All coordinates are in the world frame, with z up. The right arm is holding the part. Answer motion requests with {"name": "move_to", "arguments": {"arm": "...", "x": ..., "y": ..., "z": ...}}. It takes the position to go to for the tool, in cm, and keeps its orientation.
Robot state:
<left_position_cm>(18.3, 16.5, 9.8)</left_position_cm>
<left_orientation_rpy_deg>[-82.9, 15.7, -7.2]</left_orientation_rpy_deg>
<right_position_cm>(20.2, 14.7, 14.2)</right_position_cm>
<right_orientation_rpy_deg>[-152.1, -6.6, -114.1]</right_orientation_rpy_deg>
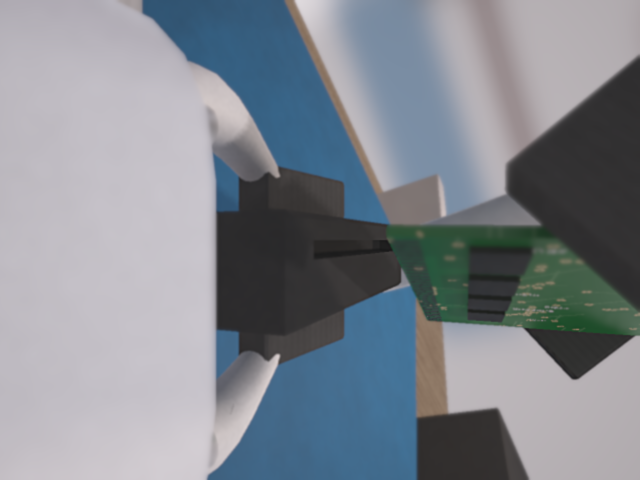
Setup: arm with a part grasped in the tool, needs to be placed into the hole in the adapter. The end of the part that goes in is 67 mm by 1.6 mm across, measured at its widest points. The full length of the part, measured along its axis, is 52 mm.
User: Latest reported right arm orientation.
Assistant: [-152.1, -6.6, -114.1]
